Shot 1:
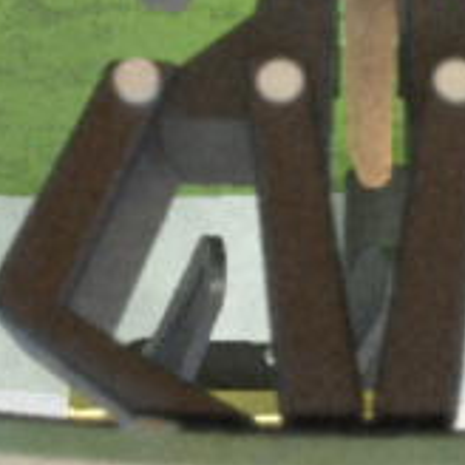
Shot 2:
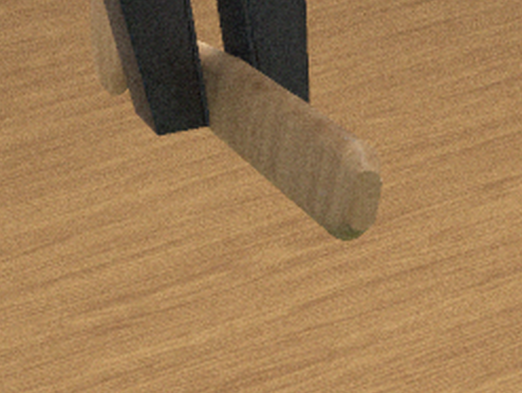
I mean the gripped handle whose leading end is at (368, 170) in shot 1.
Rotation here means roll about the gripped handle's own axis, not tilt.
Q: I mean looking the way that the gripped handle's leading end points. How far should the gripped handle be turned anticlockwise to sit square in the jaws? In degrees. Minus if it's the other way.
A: -18
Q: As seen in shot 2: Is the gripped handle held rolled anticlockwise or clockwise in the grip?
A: clockwise
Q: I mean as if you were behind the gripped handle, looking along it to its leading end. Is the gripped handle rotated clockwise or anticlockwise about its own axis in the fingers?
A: anticlockwise
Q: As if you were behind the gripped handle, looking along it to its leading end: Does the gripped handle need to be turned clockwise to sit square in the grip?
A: yes
